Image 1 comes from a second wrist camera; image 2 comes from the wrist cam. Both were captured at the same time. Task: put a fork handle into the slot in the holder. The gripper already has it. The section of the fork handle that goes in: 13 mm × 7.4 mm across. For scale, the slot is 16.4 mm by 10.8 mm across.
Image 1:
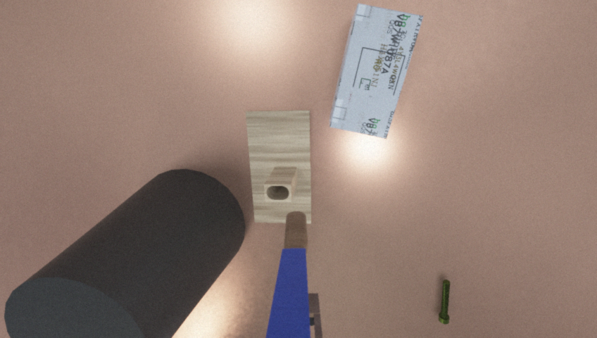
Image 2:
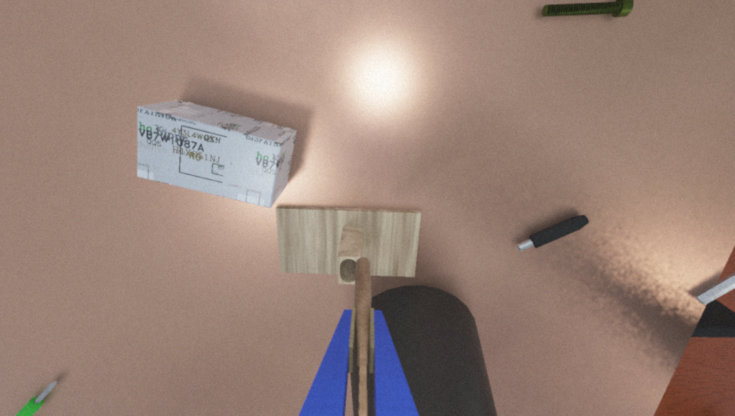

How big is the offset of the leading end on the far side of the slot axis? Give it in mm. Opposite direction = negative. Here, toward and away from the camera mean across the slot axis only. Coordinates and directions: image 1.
3.0
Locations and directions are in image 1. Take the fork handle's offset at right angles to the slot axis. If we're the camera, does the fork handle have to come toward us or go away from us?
toward us
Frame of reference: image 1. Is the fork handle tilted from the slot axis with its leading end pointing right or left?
left
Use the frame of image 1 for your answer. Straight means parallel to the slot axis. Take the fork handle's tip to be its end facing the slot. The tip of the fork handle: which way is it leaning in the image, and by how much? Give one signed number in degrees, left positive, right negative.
6°
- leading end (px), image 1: (296, 214)
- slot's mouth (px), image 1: (277, 192)
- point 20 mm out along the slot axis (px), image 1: (272, 204)
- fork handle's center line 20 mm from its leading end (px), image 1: (296, 230)
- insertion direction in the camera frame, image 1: [0.10, -0.30, 0.95]
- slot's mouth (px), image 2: (349, 270)
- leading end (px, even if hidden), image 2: (362, 265)
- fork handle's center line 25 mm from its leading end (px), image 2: (362, 288)
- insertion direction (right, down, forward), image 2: [0.01, -0.38, 0.92]
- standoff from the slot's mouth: 16.5 mm
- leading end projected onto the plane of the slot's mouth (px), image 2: (363, 249)
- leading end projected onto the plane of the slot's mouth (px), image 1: (298, 203)
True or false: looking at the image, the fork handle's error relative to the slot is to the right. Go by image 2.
True
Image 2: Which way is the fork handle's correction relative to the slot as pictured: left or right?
Left
